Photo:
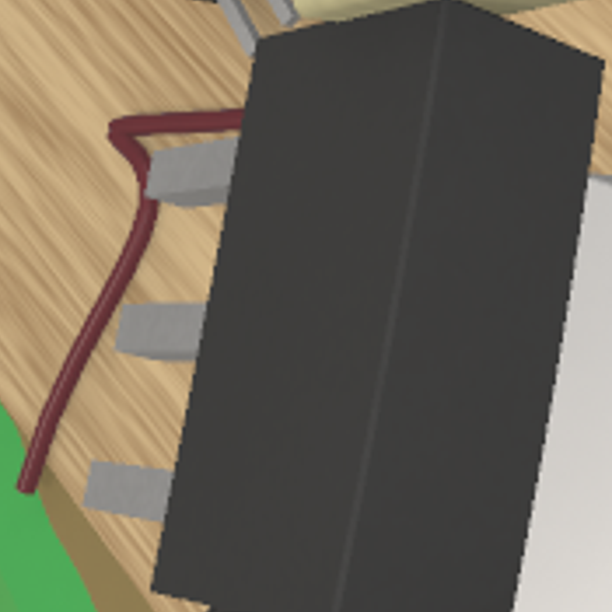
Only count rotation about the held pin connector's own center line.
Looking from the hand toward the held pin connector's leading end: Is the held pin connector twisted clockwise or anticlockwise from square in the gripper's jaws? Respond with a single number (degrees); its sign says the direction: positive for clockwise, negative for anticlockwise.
13
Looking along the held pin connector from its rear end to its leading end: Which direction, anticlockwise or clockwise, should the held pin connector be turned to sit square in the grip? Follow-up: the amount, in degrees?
Anticlockwise, 13°
